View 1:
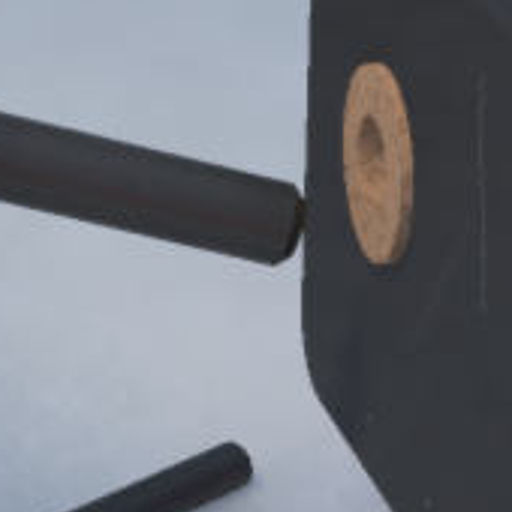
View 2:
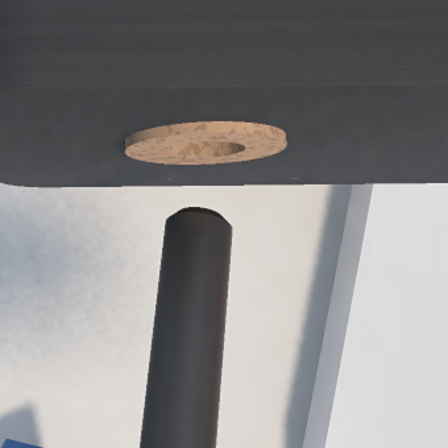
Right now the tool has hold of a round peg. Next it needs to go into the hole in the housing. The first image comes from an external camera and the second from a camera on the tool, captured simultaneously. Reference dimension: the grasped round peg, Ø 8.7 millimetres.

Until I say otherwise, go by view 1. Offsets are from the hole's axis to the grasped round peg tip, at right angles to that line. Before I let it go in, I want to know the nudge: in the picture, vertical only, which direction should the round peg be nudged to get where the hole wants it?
Up
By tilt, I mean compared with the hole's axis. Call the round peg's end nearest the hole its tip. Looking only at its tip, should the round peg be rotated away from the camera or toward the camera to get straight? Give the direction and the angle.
Away from the camera, 4.0°
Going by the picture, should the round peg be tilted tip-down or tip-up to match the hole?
tip-up
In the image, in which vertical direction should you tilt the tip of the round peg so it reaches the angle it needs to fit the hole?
Up
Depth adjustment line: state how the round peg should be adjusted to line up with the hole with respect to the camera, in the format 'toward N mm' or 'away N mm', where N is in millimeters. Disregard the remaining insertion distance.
toward 2.5 mm
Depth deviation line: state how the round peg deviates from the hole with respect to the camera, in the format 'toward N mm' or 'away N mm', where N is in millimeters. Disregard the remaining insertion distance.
away 2.5 mm
